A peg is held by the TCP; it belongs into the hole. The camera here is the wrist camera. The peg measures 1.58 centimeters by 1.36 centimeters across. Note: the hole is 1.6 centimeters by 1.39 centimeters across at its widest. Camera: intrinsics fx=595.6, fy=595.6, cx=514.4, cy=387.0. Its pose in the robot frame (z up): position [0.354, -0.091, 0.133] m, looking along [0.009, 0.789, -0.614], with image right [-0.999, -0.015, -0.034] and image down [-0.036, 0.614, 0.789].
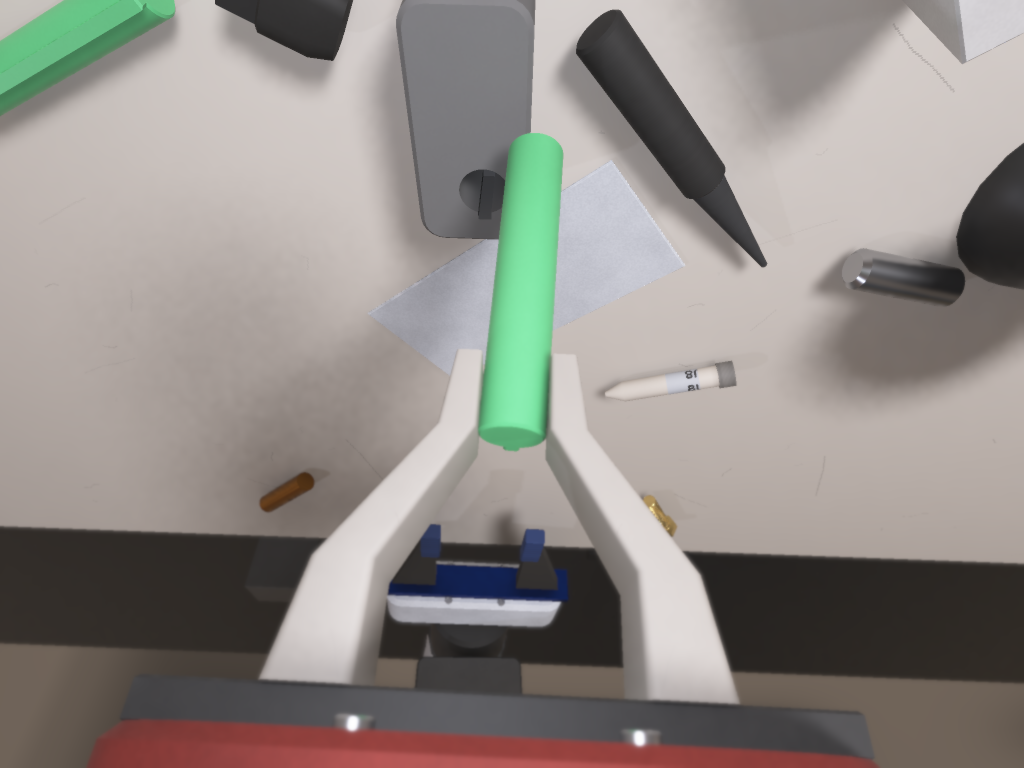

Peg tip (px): (536, 153)
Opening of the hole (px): (484, 191)
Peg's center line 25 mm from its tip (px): (529, 234)
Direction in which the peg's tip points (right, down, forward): [0.08, -0.91, 0.41]
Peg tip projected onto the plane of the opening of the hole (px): (536, 137)
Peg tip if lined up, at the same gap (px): (482, 208)
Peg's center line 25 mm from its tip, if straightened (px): (534, 214)

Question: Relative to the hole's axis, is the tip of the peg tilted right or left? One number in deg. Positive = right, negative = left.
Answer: 2

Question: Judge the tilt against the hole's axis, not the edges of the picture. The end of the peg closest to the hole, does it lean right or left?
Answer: It leans right.

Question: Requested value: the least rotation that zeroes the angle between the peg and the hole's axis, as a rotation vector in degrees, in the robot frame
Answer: [14, -2, 0]

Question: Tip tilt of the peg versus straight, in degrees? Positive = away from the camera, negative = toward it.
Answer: -14°

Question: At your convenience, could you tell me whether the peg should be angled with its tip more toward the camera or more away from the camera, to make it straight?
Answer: Away

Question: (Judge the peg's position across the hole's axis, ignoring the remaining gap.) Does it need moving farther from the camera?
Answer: Yes.

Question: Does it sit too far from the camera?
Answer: No.

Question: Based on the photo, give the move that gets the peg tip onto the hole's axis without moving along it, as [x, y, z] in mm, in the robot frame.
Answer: [13.8, 16.6, 0.0]

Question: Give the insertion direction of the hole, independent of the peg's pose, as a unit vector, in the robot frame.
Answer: [0.00, 0.00, -1.00]

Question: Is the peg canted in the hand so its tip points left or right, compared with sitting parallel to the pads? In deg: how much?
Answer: 2 degrees right

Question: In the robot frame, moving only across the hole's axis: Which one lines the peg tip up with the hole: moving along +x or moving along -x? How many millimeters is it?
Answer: 14 mm +x
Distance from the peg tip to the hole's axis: 22 mm
